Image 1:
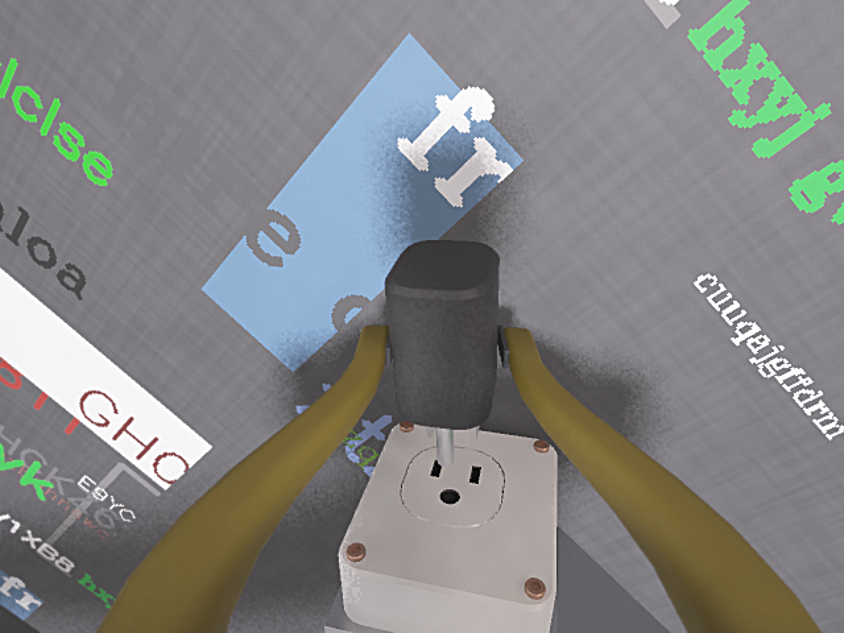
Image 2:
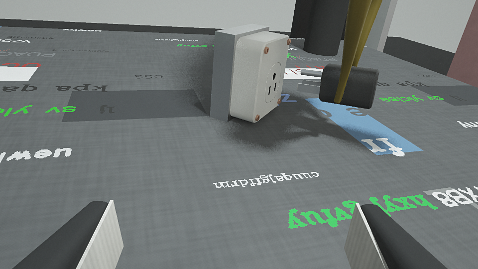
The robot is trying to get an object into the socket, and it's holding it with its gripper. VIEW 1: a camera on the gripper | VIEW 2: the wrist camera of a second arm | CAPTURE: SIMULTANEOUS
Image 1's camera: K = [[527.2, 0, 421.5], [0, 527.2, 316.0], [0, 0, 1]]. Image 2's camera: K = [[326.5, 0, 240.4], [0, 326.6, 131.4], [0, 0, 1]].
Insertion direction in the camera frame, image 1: [0.00, 0.89, 0.46]
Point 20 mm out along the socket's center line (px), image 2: (295, 88)
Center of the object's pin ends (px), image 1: (450, 446)
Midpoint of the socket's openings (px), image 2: (273, 82)
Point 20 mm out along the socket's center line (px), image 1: (454, 433)
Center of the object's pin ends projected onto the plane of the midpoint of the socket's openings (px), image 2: (274, 72)
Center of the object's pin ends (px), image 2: (300, 78)
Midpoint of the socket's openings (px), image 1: (453, 482)
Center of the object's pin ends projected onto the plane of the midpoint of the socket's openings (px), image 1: (448, 503)
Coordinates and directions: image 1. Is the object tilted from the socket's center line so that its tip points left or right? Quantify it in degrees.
Right, 2.7°
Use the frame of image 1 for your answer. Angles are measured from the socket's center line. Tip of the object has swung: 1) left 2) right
2
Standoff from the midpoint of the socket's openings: 22.6 mm
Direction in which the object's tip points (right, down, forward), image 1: [0.05, 0.85, 0.52]
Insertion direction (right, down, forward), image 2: [-0.88, -0.29, 0.38]
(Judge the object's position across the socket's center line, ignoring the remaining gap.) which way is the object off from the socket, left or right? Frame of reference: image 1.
left
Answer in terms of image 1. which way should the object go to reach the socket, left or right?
right
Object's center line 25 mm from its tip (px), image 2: (331, 83)
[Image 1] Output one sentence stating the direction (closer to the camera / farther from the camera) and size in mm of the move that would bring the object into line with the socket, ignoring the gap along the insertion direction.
Move it 8.8 mm farther from the camera.
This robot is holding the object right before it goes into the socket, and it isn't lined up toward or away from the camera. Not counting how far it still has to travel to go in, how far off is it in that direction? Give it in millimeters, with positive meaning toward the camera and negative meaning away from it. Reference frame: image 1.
+8.8 mm
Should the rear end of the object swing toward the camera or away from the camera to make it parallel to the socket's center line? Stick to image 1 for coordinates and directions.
Away
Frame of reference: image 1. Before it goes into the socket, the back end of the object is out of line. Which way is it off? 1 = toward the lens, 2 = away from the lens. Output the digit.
1
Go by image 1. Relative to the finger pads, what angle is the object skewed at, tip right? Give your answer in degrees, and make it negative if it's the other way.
3.5
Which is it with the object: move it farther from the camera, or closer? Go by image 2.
Move it farther from the camera, 2.8 mm.
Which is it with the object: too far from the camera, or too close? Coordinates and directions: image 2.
Too close to the camera, 2.8 mm.
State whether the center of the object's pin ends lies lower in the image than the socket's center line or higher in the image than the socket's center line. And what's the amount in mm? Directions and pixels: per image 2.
Higher, 8.4 mm
